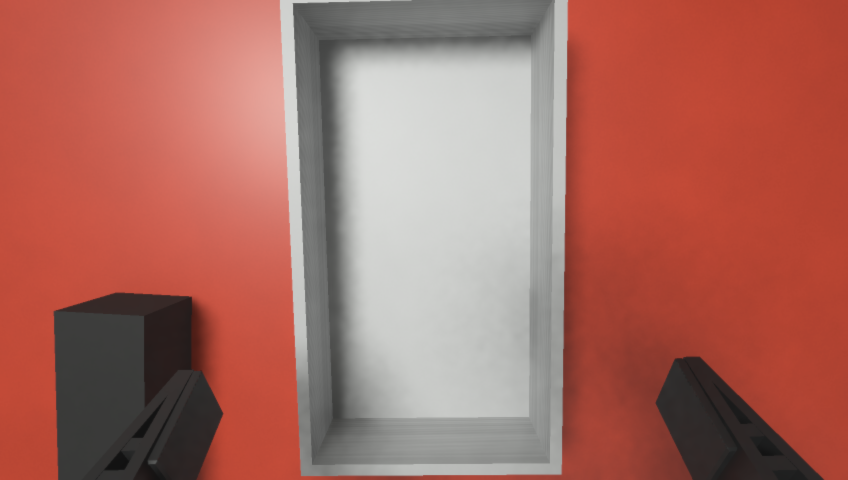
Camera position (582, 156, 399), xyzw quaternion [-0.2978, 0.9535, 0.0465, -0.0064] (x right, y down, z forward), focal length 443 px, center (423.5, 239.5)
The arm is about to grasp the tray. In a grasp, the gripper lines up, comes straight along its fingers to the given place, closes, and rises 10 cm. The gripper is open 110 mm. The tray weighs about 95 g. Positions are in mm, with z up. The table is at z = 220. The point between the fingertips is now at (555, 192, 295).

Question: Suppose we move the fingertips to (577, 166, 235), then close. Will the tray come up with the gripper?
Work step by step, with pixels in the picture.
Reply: Open fingertips: (280, 234) and (576, 224)
Their height above the table: 15 mm
Way in: clear.
The fingers overlap it by 28 mm from their tips.
Width at the pads: 89 mm
Once gripped, the pads press on it head-on.
Weight: about 95 g
Center of mass: (427, 237)
The pads can hold that.
Answer: Yes.
